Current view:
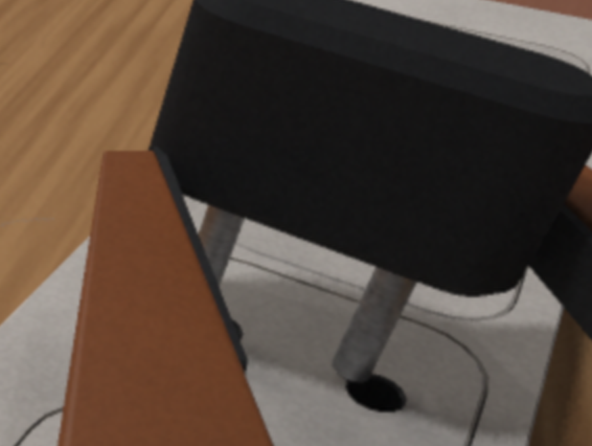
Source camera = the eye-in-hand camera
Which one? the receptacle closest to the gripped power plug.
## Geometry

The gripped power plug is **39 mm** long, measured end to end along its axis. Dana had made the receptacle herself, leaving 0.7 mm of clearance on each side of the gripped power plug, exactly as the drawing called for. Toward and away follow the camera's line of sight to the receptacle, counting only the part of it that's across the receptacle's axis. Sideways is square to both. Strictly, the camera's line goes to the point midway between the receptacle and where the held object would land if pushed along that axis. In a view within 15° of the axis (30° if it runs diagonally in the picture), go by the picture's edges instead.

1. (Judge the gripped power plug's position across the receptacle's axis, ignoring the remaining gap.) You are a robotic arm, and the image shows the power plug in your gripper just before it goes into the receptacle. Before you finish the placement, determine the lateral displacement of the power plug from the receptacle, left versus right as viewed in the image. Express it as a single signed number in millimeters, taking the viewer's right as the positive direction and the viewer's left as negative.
-3.2 mm

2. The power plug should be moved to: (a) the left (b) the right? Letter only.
b

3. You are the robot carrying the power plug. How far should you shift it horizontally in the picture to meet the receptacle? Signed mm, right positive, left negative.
+3.2 mm

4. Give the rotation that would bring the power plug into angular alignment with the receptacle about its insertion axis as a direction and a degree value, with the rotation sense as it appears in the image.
clockwise 6 deg

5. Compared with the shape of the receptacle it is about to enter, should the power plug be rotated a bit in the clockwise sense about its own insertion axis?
Yes

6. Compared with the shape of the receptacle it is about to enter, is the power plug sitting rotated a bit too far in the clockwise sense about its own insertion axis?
No

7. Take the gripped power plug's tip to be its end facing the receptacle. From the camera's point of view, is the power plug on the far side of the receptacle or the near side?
The far side

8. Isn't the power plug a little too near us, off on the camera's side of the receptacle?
No

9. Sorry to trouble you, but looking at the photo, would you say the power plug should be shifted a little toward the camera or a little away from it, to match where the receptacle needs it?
toward

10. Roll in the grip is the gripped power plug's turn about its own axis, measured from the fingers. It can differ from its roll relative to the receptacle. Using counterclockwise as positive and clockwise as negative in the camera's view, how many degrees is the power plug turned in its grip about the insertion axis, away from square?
-28°

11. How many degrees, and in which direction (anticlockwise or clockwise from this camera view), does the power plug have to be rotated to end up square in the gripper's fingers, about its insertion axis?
28°, anticlockwise

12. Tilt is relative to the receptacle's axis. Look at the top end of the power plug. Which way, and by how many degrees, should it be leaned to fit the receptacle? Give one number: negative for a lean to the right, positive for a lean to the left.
+7°

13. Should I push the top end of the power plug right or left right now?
Left

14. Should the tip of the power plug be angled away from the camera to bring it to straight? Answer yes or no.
yes
